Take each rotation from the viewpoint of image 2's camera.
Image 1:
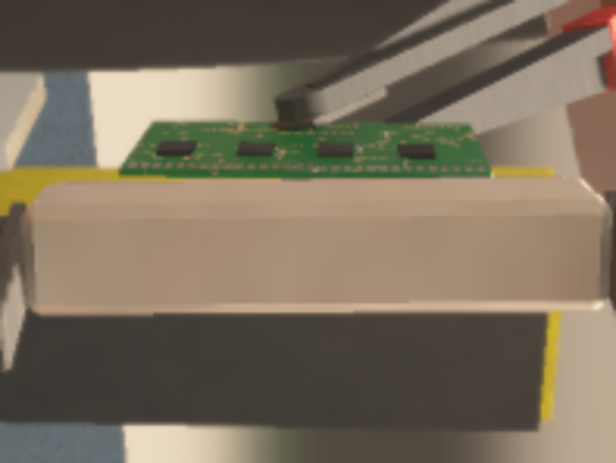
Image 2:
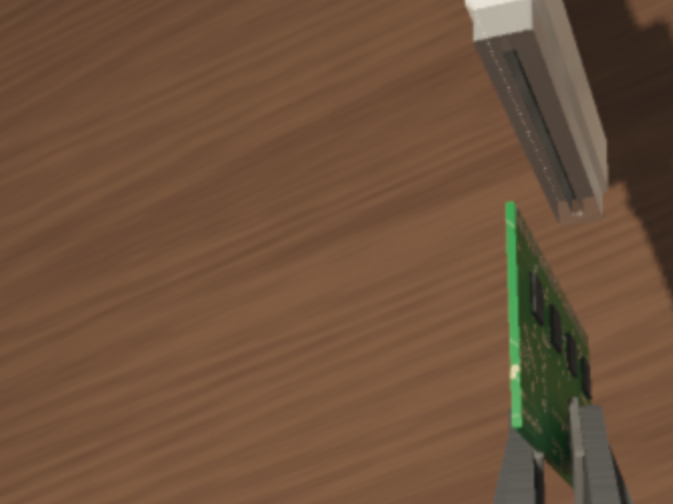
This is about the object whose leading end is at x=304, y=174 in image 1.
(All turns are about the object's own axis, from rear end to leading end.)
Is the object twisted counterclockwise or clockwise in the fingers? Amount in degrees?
counterclockwise, 15°
